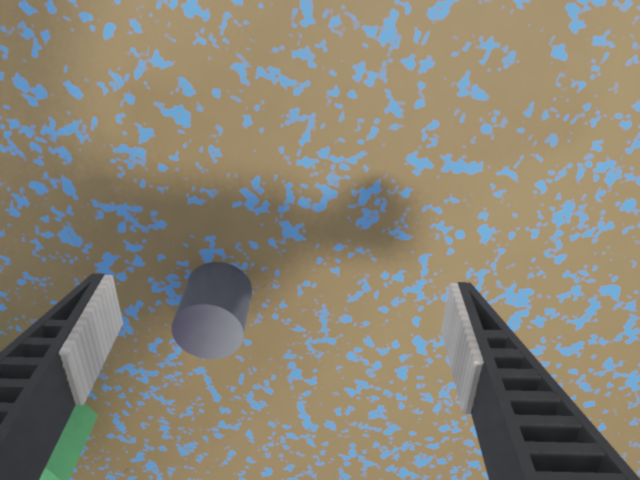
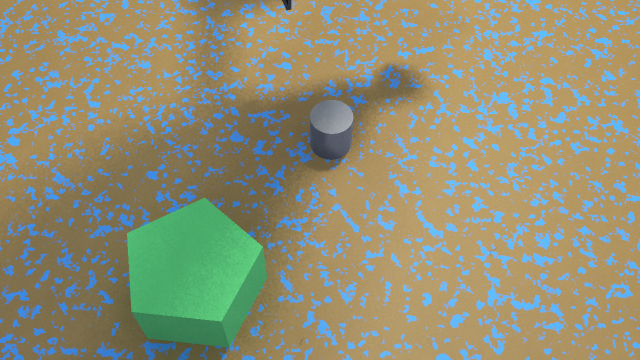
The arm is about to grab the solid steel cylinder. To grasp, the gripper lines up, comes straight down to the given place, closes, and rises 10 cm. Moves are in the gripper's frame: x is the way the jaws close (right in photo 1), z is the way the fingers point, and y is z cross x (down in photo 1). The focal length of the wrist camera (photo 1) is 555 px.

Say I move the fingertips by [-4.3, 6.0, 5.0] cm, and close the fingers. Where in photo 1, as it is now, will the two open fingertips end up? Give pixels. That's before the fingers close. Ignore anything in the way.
[78, 339] and [294, 344]

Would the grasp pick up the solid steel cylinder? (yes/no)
no
